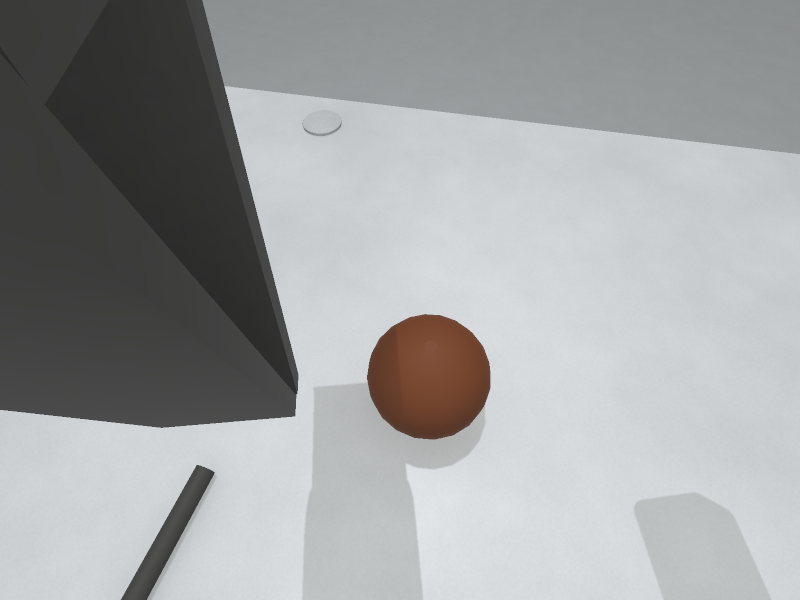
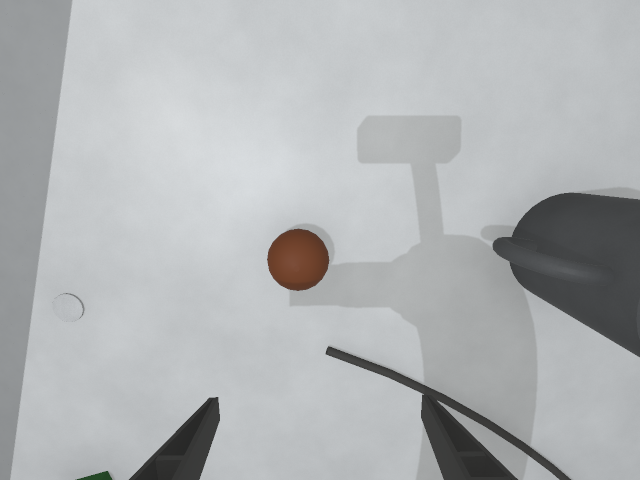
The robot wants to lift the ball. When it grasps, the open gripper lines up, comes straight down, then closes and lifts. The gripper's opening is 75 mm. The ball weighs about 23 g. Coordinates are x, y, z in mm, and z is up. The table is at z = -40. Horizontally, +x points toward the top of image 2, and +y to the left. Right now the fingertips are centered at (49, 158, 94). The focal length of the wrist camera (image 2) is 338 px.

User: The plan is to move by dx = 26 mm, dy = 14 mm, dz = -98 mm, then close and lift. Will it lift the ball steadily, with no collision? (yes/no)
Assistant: no

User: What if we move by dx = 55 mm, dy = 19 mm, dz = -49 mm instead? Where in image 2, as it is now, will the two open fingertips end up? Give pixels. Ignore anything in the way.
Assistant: (201, 235) and (358, 234)

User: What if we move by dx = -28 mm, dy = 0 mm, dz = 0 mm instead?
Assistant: (223, 472) and (416, 469)

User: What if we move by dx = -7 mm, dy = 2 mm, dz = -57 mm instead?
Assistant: (246, 345) and (385, 343)

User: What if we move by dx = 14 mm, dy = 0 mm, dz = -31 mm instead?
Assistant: (236, 333) and (403, 331)
